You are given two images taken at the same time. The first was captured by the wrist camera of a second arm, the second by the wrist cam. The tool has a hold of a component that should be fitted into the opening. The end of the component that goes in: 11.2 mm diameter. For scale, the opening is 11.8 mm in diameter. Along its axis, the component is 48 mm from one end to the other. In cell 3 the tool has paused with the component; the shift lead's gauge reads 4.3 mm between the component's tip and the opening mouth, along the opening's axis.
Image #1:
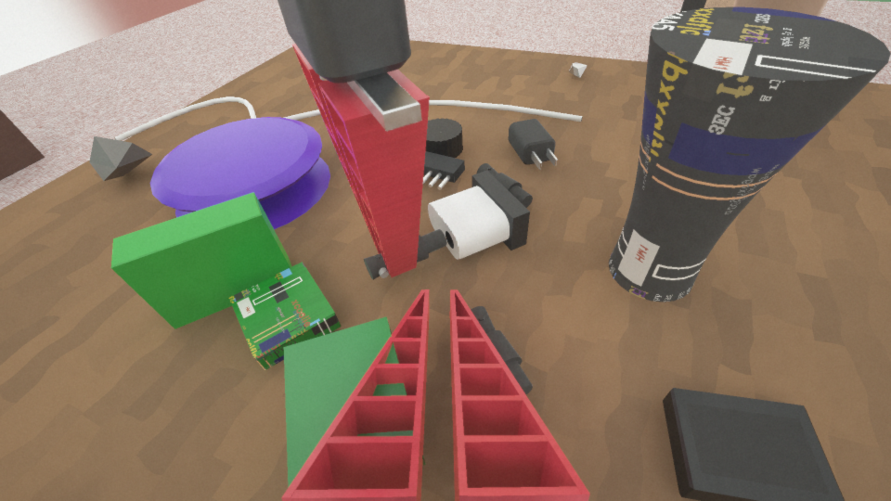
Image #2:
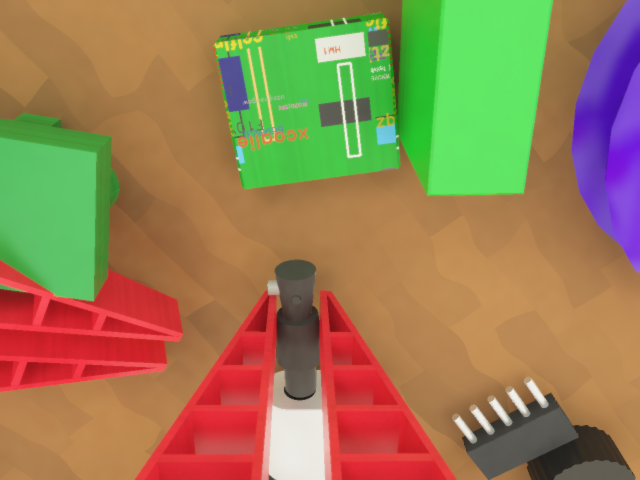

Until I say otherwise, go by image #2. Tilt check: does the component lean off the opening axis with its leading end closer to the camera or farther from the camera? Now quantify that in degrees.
0 deg

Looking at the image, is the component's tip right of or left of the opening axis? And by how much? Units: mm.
Right, 0.4 mm

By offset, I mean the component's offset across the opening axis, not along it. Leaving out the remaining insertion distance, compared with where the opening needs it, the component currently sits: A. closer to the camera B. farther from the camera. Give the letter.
A

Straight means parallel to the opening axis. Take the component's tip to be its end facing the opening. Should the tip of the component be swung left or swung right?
It should be swung left.
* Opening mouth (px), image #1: [449, 239]
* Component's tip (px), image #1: [442, 237]
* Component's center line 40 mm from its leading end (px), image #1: [381, 263]
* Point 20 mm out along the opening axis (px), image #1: [420, 251]
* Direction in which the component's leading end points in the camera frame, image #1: [0.87, -0.39, 0.31]
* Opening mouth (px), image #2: [299, 389]
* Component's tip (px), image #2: [301, 387]
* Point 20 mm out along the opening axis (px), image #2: [300, 344]
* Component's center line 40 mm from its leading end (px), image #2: [296, 292]
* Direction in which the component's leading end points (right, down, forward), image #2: [0.02, 0.89, 0.46]
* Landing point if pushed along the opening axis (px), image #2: [300, 396]
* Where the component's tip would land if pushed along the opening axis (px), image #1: [448, 234]

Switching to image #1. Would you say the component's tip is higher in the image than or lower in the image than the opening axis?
Higher

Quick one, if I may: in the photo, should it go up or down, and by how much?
Down, 3.0 mm

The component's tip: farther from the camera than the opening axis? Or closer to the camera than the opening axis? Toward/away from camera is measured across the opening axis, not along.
Closer

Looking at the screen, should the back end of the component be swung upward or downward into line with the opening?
upward
